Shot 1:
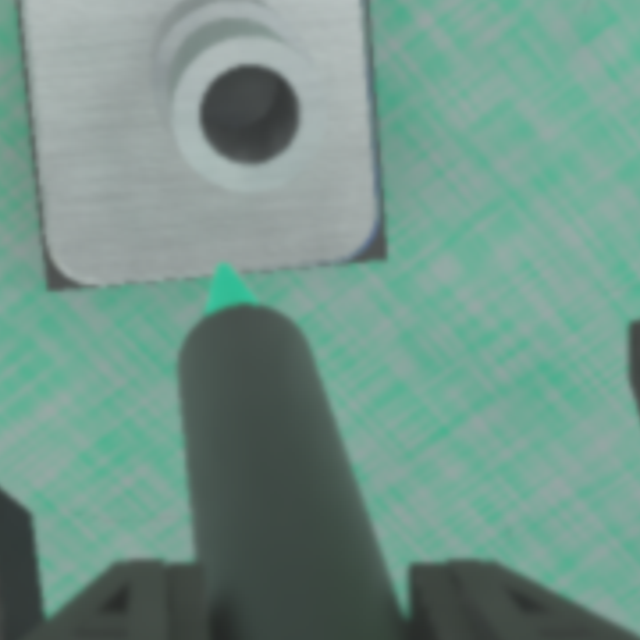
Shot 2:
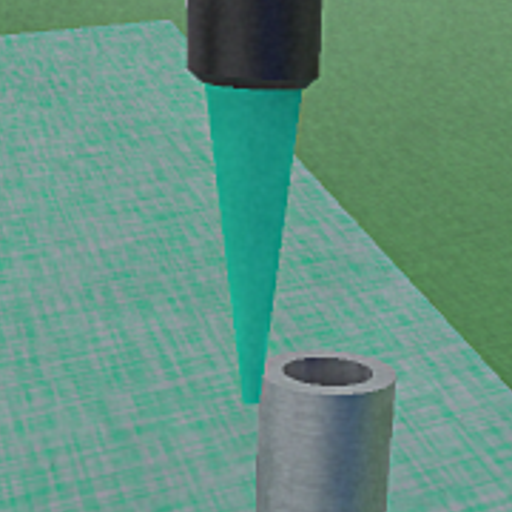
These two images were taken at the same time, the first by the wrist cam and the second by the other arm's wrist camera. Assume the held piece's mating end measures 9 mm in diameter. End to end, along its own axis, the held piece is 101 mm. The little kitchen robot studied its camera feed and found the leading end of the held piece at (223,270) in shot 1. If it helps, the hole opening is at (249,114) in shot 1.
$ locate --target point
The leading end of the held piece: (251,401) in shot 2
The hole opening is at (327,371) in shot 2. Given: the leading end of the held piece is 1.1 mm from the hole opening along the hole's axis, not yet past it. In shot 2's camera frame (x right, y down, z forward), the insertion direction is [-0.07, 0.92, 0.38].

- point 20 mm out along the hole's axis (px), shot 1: (263,140)
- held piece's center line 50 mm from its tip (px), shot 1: (260,440)
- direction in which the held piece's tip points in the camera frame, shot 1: [-0.01, -0.21, 0.98]
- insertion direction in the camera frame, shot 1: [0.00, -0.16, 0.99]
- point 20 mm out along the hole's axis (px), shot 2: (336,201)
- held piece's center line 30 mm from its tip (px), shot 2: (253,103)
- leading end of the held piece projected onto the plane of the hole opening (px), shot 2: (251,411)
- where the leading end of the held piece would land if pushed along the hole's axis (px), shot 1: (223,268)

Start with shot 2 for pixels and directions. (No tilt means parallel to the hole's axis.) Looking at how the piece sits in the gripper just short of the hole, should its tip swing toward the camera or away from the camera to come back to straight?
Its tip should swing 3° toward the camera.

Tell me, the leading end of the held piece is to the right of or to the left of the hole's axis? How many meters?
left, 0.0084 m

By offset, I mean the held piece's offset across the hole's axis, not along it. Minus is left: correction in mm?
8.4 mm

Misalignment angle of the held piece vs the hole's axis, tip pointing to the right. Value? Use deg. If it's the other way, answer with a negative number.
1

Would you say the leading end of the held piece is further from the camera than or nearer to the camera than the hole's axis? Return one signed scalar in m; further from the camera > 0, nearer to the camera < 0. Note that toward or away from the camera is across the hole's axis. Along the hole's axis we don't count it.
-0.0145
